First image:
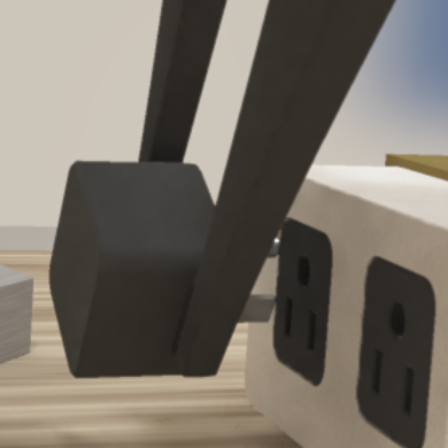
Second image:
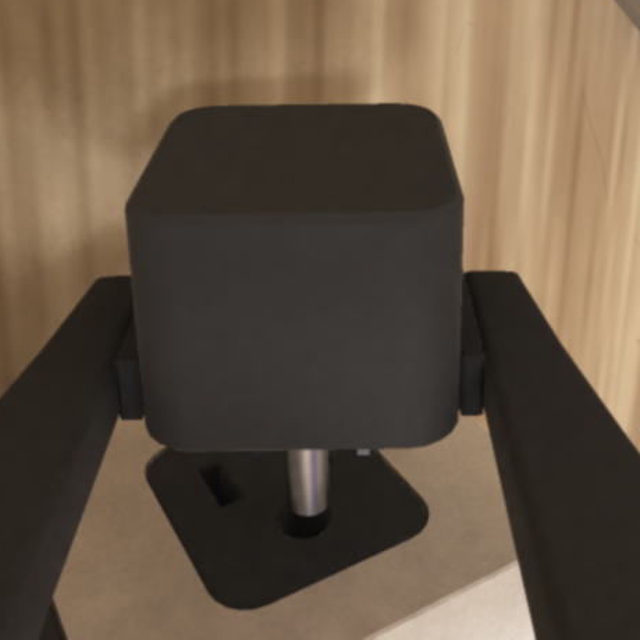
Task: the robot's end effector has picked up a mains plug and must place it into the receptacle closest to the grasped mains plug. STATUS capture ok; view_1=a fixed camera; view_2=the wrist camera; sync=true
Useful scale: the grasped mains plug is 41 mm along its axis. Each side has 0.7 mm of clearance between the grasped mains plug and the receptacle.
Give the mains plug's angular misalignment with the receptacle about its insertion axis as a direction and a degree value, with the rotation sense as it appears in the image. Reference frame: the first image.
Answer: clockwise 30.0 deg
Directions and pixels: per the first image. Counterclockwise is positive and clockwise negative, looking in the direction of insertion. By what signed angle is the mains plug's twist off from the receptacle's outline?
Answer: -30.0°
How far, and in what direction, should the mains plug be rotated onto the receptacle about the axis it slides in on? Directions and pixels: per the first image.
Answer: 30.0 degrees counterclockwise
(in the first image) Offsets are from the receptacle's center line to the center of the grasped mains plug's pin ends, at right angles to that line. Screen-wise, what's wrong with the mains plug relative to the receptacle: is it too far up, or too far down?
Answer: It's too far up on the screen.
